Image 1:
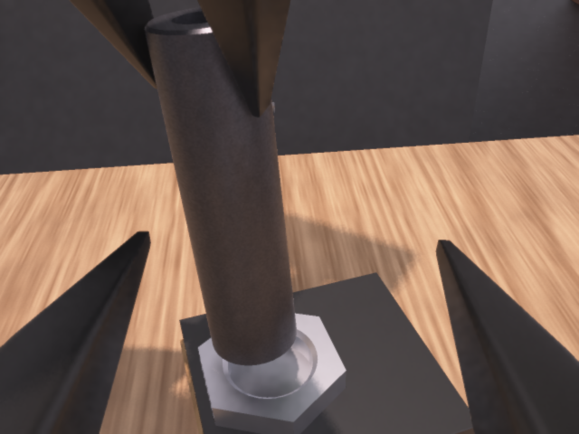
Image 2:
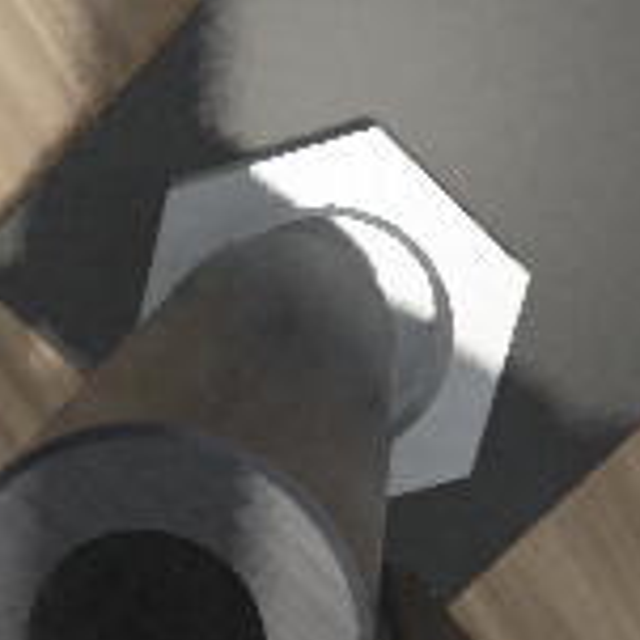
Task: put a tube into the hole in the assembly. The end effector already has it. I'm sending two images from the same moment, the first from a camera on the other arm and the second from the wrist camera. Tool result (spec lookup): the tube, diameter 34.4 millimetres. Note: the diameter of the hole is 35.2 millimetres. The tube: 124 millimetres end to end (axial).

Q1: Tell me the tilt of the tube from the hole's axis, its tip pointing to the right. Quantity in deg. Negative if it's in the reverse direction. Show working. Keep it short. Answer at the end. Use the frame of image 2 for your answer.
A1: Tip at [278, 352]
50 mm back along its center line: [243, 429]
If it were straight, that would be at [280, 447]
The difference has a component of 37.3 px to the left
At about 8.6 px/mm, that's 37.3 / 8.6 = 4.3 mm
Its tail end leans asin(4.3 / 50) = 5° that way, so its tip points to the right
Answer: 5
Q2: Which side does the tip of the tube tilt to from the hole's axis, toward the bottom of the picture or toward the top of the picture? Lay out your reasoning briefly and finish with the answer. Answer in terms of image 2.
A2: Tip at [278, 352]
50 mm back along its center line: [243, 429]
If it were straight, that would be at [280, 447]
The difference has a component of 16.5 px toward the top of the picture
At about 8.28 px/mm, that's 16.5 / 8.28 = 2.0 mm
Its tail end leans asin(2.0 / 50) = 2° that way, so its tip points toward the bottom of the picture
Answer: Down
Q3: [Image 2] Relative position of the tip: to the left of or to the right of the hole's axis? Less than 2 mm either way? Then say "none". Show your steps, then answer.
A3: Tip at [278, 352], hole at [322, 335]
Gap along the axis ≈ 11.3 mm
Pushed straight in, it lands at [278, 335]
Its miss has a component of 44.2 px to the left
Scale that way ≈ 6.7 px/mm
Offset = 44.2 / 6.7 = 6.6 mm
Answer: Left
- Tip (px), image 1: [254, 334]
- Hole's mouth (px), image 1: [270, 358]
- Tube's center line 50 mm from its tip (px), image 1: [237, 230]
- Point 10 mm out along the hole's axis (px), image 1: [268, 342]
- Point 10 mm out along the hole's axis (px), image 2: [324, 350]
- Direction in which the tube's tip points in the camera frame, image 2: [0.14, -0.26, 0.95]
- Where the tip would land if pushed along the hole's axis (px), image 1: [256, 352]
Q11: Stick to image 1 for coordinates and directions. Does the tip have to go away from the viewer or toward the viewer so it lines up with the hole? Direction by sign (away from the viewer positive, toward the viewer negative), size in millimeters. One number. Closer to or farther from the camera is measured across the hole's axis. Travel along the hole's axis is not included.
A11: -3.8
